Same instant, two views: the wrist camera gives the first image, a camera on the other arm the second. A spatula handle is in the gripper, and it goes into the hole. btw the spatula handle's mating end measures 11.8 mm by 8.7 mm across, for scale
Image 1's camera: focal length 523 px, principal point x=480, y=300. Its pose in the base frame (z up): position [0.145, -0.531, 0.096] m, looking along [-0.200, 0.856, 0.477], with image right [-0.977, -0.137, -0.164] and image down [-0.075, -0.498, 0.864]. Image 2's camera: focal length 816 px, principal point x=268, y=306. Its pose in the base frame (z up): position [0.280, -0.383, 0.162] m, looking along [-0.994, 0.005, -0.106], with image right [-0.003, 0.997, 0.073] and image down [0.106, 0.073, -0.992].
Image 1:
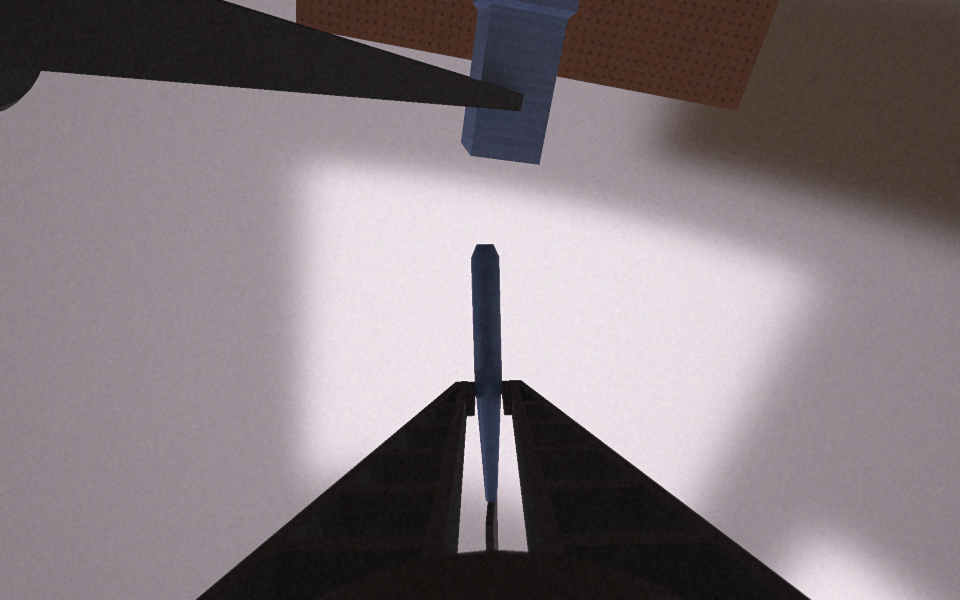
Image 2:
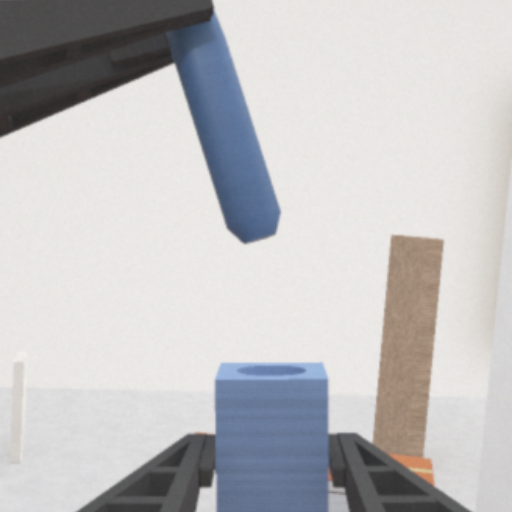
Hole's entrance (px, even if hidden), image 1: x=498, y=153
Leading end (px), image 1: x=484, y=244
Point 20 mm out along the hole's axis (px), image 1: x=487, y=219
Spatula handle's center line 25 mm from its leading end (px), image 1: x=486, y=323
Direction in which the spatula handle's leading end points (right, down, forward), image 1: [-0.03, -0.99, -0.15]
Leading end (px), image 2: x=259, y=239
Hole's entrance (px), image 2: x=271, y=370
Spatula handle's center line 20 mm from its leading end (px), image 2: x=230, y=146
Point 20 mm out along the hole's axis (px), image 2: x=271, y=274
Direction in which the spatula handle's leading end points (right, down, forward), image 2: [0.30, 0.95, -0.03]
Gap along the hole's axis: 27 mm
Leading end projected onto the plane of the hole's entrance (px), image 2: x=260, y=370
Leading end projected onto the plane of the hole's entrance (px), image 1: x=499, y=154

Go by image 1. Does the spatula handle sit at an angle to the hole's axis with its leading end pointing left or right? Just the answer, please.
Left

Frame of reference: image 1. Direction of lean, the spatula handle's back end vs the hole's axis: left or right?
Right

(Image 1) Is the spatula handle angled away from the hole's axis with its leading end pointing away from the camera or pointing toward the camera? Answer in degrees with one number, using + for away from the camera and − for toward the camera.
16

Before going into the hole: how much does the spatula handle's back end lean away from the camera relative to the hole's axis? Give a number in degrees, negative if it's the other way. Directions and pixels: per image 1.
-16

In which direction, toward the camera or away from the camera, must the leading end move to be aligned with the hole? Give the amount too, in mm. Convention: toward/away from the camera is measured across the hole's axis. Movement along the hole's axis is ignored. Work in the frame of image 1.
Away, 2 mm

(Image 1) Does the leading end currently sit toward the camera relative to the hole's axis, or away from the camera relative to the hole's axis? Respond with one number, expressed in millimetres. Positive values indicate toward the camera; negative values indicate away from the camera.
2

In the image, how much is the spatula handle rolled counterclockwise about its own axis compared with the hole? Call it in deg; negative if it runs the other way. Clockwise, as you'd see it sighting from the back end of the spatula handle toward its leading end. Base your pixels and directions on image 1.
13

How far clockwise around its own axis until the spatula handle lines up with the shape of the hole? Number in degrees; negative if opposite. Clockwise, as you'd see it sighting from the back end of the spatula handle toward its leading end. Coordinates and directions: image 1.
13

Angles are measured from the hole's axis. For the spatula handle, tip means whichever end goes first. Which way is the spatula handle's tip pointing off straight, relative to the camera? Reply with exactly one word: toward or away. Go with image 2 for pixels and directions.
toward

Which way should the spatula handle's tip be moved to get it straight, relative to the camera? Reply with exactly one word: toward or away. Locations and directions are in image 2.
away

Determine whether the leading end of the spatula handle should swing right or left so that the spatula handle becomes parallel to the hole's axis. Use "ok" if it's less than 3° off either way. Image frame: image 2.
Left

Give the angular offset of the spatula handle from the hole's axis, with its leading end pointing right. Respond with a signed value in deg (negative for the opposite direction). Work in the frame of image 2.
17

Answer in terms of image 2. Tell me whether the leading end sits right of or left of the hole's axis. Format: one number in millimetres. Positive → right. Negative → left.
-2

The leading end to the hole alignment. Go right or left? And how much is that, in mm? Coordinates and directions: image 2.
Right, 2 mm
